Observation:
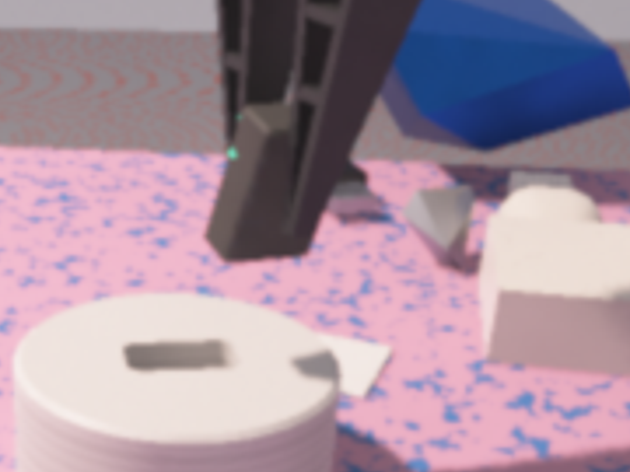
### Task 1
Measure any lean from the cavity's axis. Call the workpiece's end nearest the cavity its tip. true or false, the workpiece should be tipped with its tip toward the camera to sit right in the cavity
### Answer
true
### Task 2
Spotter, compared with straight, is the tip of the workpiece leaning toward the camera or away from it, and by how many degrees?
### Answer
Away from the camera, 11°
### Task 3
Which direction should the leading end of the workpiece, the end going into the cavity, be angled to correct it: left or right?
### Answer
right
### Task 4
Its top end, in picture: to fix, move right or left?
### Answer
left
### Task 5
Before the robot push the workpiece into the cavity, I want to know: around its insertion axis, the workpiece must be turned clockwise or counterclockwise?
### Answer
Clockwise
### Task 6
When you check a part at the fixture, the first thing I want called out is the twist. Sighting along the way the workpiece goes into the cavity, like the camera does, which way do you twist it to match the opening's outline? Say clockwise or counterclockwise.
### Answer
clockwise
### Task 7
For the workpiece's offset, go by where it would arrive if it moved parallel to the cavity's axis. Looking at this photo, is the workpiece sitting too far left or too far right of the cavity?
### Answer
It's sitting too far right.
